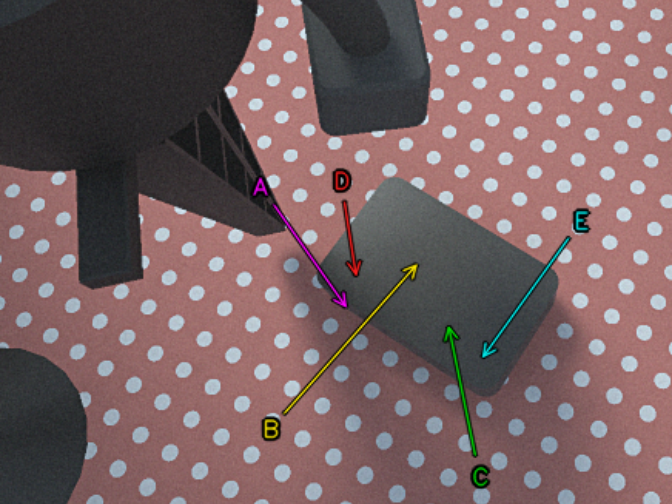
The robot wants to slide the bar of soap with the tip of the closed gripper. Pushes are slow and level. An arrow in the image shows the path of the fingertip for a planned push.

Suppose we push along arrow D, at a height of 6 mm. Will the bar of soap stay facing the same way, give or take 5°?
No.
